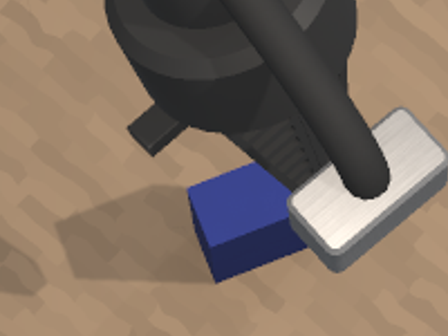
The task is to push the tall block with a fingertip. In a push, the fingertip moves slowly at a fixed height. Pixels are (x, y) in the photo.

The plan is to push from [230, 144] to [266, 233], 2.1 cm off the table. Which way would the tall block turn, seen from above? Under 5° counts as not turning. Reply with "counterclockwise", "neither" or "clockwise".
clockwise
